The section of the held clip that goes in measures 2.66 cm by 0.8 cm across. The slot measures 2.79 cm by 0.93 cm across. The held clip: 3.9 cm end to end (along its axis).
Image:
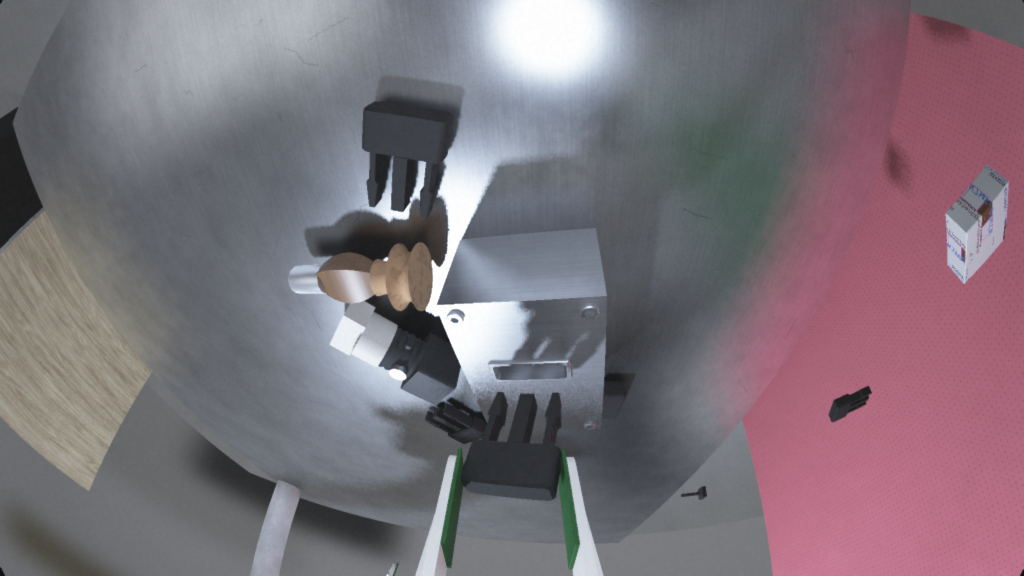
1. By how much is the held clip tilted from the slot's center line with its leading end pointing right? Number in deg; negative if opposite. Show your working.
Leading end at [529, 399]
30 mm back along its center line: [512, 466]
If it were straight, that would be at [523, 473]
The difference has a component of 11.3 px left
At about 3.04 px/mm, that's 11.3 / 3.04 = 3.7 mm
Its tail end leans asin(3.7 / 30) = 7° that way, so its leading end points right
=> 7
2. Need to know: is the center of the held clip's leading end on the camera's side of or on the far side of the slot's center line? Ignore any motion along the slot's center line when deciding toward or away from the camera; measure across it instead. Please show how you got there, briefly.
Leading end at [529, 399], slot at [530, 372]
Gap along the axis ≈ 8.5 mm
Pushed straight in, it lands at [530, 381]
Its miss has a component of 8.2 px away from the camera
Scale that way ≈ 1.47 px/mm
Offset = 8.2 / 1.47 = 5.6 mm
=> far side
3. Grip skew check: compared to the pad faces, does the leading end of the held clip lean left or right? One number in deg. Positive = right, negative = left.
12
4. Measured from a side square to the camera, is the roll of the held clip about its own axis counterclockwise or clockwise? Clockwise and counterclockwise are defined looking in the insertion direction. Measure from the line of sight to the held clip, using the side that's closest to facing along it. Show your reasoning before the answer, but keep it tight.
Across its leading end, its midline runs from [499, 398] to [560, 399]
Square to the camera, that would run from [498, 391] to [560, 406]
So it's rolled about 19° counterclockwise
=> counterclockwise
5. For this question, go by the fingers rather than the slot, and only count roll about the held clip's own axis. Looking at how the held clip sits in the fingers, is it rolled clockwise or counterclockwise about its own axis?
counterclockwise
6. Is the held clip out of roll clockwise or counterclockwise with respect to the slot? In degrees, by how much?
counterclockwise, 5°
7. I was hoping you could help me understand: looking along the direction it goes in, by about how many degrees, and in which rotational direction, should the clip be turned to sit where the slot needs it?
5° clockwise
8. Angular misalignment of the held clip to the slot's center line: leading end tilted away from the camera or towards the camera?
away
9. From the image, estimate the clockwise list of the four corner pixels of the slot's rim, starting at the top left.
[491, 366], [566, 364], [567, 378], [496, 380]
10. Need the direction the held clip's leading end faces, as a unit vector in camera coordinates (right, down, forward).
[0.21, -0.53, 0.82]
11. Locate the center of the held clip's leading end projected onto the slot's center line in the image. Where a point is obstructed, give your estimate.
[528, 391]
